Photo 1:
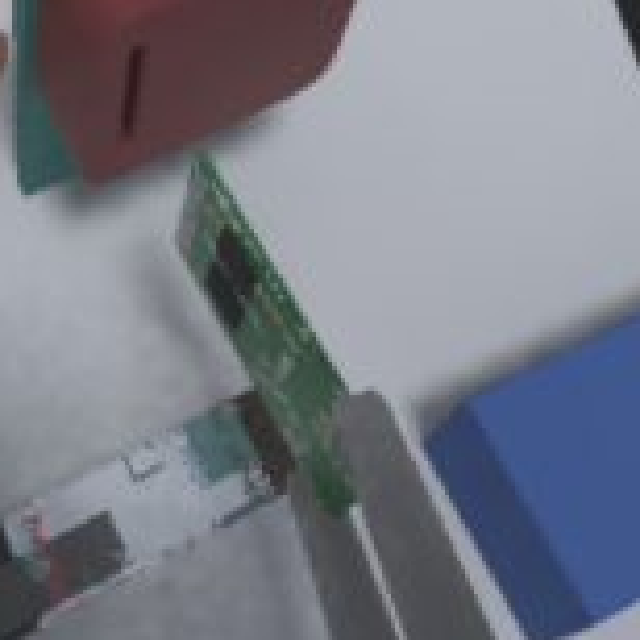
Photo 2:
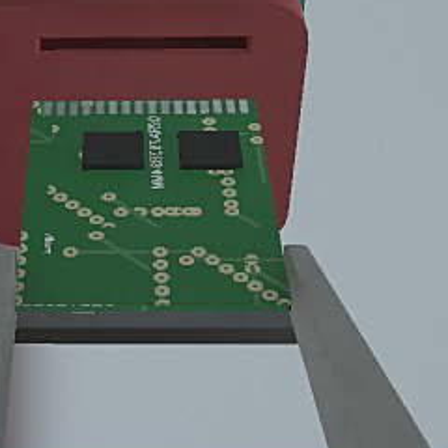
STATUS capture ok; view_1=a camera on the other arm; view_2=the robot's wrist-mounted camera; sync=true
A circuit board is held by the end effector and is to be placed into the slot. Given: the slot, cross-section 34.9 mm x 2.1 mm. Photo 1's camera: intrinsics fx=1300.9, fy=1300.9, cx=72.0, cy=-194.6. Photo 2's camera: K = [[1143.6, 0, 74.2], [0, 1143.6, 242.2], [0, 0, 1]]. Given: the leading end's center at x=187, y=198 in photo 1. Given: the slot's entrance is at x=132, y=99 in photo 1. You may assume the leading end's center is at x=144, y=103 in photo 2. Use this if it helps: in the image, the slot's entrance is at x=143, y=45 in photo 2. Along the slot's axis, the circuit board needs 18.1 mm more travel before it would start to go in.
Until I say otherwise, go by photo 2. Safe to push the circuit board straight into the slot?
Yes. It's lined up and straight, so push it straight in.
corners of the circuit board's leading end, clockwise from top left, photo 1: x=194, y=153, x=203, y=149, x=181, y=237, x=173, y=241
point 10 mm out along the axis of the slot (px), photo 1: x=162, y=152
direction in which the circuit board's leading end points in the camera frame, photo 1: [-0.46, -0.70, 0.55]
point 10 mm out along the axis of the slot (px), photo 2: x=144, y=76
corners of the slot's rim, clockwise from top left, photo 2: x=39, y=40, x=248, y=38, x=247, y=50, x=39, y=52
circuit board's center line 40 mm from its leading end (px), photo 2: x=151, y=275
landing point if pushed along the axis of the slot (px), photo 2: x=141, y=45
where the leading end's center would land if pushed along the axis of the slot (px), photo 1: x=132, y=100
